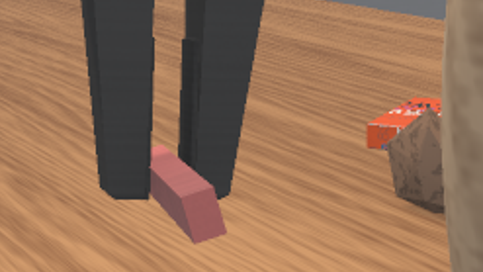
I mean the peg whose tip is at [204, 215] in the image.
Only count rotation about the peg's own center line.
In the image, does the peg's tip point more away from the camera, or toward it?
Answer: toward
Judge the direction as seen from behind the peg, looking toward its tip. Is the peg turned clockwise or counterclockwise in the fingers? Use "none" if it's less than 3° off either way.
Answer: clockwise
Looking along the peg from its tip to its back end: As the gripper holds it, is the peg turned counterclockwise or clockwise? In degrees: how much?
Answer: 19° counterclockwise
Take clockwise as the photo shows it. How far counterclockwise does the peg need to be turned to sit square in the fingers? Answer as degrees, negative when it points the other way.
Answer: -19
